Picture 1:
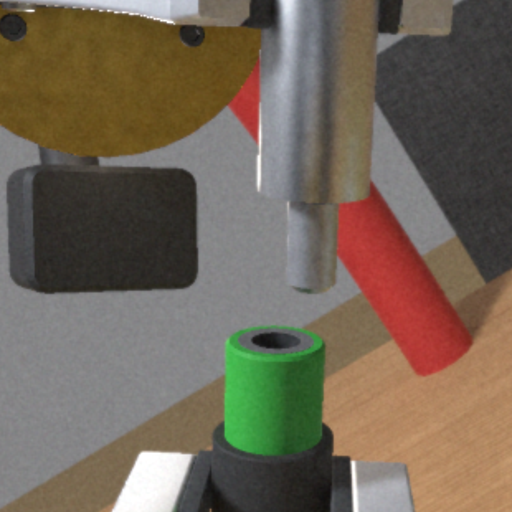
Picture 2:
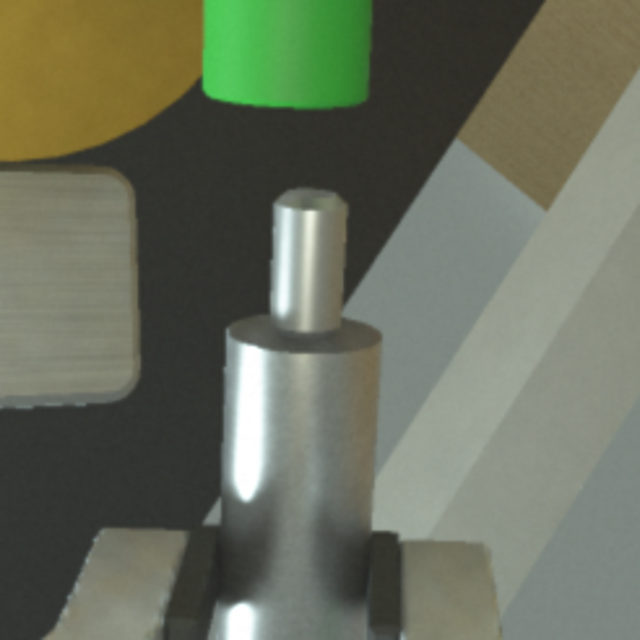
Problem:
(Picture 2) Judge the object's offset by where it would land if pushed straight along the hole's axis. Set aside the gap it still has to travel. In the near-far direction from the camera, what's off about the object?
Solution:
It's too far from the camera.
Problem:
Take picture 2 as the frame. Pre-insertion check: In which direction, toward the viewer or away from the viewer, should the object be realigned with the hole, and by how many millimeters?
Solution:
Toward the viewer, 5.2 mm
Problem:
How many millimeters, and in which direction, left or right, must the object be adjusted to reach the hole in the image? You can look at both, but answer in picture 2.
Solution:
2.2 mm, left
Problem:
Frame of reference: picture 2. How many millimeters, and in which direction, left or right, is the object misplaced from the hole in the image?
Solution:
2.2 mm, right
